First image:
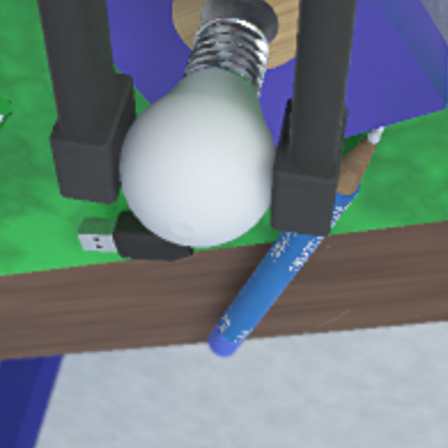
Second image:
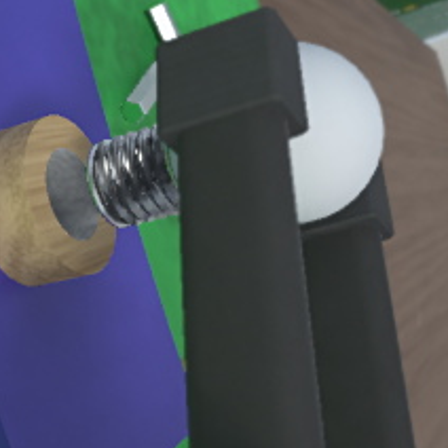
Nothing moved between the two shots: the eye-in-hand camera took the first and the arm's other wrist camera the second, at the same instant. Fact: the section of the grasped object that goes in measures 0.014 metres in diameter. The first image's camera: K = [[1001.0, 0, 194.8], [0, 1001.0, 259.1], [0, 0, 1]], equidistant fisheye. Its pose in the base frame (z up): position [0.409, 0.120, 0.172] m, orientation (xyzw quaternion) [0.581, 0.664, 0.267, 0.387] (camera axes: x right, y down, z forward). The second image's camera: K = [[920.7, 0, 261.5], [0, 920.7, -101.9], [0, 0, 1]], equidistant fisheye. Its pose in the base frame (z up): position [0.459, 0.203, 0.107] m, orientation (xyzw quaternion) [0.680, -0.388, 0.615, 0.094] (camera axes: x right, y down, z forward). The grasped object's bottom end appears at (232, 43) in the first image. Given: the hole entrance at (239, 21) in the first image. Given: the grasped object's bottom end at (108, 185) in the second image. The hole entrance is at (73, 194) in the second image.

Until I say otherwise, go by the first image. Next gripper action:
It's lined up and straight, so push it straight in.
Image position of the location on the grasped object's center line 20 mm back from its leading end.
(211, 123)
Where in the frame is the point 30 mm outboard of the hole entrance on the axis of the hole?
(207, 139)
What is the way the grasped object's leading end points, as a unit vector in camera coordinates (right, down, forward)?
[0.20, -0.80, 0.56]
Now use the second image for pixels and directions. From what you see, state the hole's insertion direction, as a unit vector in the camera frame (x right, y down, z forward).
[-0.91, 0.35, 0.23]
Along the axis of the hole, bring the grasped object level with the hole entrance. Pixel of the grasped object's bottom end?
(73, 195)
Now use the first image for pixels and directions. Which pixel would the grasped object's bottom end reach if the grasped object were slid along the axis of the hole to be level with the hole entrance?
(239, 20)
